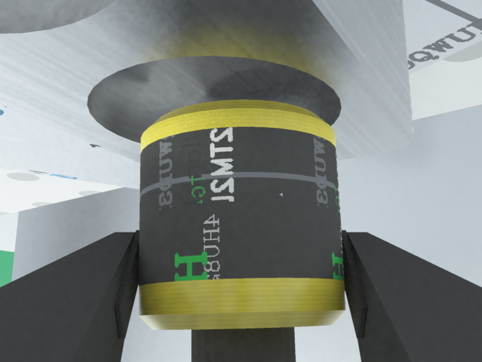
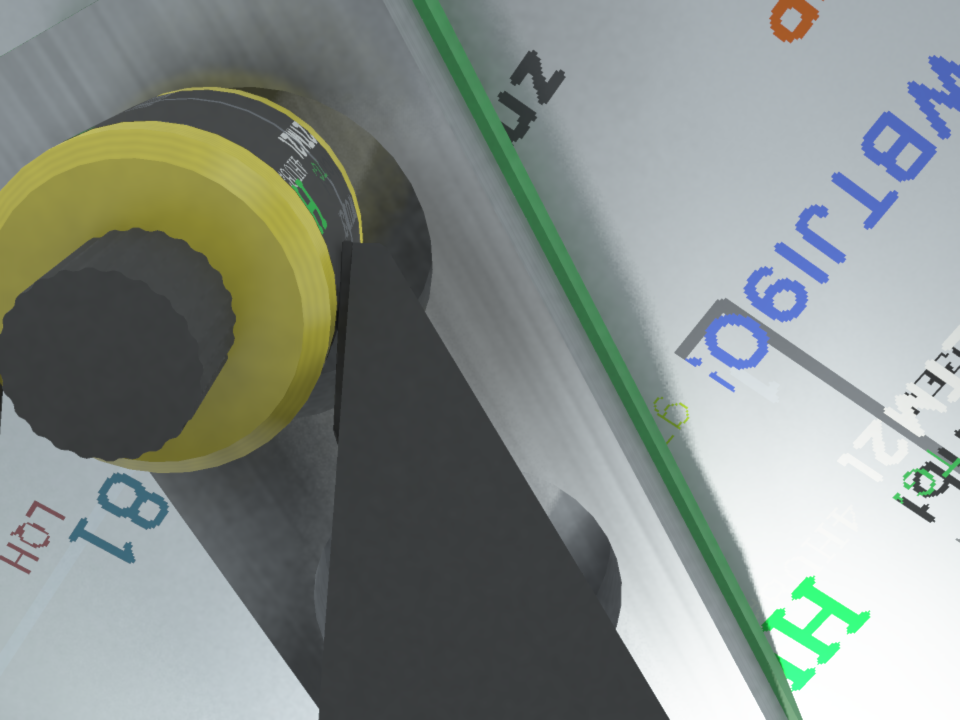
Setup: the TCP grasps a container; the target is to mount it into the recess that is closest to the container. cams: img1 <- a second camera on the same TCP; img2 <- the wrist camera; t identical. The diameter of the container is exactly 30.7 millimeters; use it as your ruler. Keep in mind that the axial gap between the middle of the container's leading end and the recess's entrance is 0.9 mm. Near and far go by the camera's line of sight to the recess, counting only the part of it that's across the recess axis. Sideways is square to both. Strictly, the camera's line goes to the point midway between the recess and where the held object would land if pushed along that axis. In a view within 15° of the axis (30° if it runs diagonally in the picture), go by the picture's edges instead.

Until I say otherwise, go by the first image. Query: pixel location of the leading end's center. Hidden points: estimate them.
(237, 129)

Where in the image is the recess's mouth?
(215, 114)

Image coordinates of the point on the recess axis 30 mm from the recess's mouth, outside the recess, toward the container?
(212, 313)

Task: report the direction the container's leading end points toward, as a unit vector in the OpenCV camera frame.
[-0.02, -0.97, 0.22]

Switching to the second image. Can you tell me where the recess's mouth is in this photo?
(258, 263)

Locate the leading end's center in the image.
(222, 228)

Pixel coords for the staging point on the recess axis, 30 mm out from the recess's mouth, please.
(203, 371)

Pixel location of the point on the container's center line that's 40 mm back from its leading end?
(111, 354)

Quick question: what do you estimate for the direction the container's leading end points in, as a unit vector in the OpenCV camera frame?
[0.01, -0.34, 0.94]

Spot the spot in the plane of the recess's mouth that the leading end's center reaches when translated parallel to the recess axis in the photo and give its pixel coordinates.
(224, 226)

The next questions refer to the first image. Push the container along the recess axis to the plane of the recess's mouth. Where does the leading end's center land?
(237, 124)

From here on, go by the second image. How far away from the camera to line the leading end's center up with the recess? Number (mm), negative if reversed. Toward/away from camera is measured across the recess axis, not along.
1.8

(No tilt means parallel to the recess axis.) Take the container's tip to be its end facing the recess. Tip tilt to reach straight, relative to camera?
2° toward the camera.

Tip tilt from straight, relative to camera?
2° away from the camera.

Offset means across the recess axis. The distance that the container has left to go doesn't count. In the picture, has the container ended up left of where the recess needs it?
Yes

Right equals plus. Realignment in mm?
5.1 mm

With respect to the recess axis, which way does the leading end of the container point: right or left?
right

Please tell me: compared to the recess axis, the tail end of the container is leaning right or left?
left
